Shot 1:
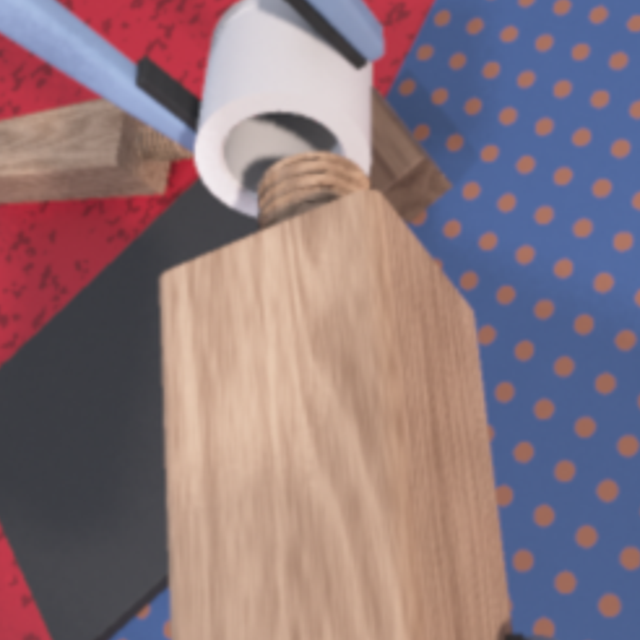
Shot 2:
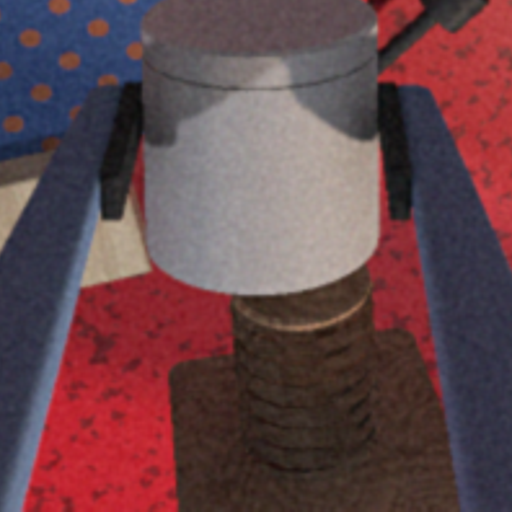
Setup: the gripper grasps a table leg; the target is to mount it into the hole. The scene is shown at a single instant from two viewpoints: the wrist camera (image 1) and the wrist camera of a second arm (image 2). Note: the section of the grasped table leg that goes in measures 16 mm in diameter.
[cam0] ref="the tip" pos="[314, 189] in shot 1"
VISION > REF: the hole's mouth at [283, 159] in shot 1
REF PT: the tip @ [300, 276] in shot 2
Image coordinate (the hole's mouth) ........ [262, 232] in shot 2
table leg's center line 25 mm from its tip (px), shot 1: [325, 334]
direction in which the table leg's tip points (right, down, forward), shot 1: [-0.10, -0.77, 0.63]
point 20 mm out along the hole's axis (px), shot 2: [265, 410]
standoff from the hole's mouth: 6.3 mm
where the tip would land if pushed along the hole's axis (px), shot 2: [299, 221]
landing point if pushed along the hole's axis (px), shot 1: [315, 158]
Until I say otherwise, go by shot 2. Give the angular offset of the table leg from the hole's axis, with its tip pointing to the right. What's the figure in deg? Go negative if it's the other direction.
-3
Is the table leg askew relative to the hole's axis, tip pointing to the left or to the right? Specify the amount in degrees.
3° left
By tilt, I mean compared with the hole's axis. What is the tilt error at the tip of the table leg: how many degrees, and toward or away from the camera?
5° toward the camera
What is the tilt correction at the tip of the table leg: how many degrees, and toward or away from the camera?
5° away from the camera
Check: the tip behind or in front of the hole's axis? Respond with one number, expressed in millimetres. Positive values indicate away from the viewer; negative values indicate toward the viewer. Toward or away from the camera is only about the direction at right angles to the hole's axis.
+2.3
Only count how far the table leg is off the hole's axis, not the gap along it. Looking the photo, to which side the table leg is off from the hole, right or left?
Right
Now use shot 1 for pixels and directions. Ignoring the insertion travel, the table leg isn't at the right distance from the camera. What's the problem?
It's too close to the camera.
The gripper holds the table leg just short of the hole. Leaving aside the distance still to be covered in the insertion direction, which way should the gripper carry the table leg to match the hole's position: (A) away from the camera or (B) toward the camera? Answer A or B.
A
